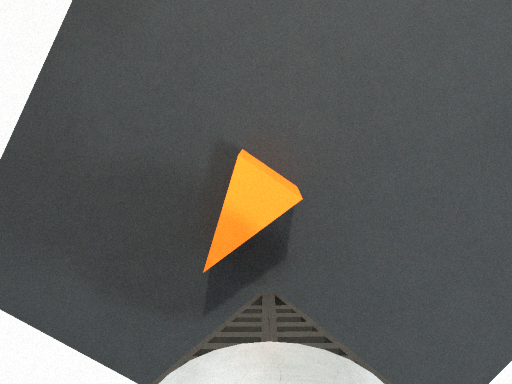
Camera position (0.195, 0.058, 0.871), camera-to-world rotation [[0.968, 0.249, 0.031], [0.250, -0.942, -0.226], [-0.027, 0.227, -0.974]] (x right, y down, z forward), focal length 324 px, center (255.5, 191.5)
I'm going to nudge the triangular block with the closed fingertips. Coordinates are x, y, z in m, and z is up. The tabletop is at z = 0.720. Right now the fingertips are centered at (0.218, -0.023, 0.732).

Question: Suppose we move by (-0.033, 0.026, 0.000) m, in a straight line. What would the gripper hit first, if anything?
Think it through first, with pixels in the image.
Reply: Path of the gripper's tip: (268, 297) to (212, 230)
Height above the table: 0.012 m to 0.012 m
After 0.023 m, a finger hits the triangular block at (212, 265).
Answer: The triangular block
